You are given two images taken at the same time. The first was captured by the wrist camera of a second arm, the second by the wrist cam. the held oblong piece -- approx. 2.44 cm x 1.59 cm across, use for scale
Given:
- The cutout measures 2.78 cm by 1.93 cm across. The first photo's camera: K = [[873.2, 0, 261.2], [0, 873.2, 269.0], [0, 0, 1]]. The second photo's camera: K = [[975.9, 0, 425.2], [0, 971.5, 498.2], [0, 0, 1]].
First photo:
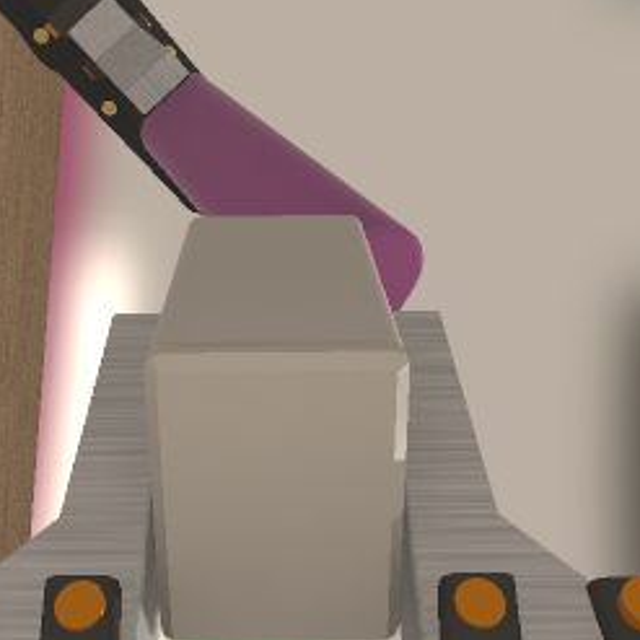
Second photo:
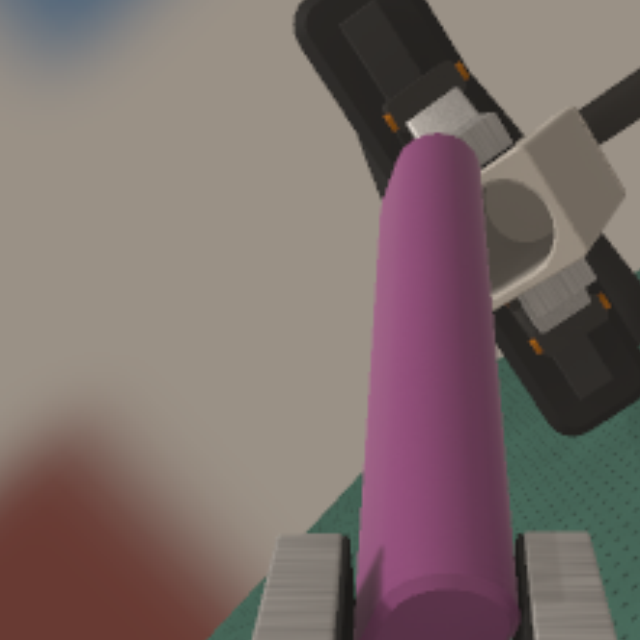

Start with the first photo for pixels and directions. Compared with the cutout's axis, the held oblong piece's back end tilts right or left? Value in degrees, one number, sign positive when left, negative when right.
21
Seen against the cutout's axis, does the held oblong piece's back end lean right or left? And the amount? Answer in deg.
left, 21°
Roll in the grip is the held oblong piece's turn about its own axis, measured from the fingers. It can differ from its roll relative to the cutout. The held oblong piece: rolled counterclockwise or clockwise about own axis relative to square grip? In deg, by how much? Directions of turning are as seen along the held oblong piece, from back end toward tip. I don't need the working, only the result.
clockwise, 20°
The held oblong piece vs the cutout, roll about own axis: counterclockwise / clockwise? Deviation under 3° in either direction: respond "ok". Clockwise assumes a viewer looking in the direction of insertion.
counterclockwise
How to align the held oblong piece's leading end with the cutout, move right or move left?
left
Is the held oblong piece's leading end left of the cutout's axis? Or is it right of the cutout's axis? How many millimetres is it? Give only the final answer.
right, 14.8 mm
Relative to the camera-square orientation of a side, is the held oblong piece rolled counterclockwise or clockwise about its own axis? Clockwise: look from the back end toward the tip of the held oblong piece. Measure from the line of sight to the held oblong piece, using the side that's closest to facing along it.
clockwise
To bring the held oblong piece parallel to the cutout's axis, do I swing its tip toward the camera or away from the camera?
toward
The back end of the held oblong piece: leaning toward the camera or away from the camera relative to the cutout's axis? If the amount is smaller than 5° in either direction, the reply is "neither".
toward
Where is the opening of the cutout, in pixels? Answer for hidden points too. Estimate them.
(275, 322)
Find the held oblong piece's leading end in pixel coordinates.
(369, 296)
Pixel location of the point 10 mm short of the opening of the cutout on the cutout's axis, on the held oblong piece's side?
(275, 298)
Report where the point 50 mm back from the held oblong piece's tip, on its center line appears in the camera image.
(256, 189)
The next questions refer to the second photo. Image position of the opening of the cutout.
(488, 243)
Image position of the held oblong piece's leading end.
(429, 191)
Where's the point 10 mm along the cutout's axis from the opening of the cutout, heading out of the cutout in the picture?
(474, 258)
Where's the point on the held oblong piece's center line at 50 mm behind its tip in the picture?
(431, 349)
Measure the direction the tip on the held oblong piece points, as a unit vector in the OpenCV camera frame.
[0.00, -0.71, 0.71]
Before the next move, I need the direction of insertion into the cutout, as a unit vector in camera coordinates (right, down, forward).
[0.33, -0.50, 0.80]
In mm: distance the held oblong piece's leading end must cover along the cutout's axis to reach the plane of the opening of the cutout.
10.4 mm
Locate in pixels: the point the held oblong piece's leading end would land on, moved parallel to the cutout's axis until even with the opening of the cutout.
(446, 179)
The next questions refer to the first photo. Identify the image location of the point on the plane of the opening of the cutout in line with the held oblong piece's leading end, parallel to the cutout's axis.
(377, 322)
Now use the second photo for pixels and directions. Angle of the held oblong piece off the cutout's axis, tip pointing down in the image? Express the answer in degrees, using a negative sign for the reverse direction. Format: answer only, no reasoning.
-13
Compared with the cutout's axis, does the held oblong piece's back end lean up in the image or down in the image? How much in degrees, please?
down, 13°
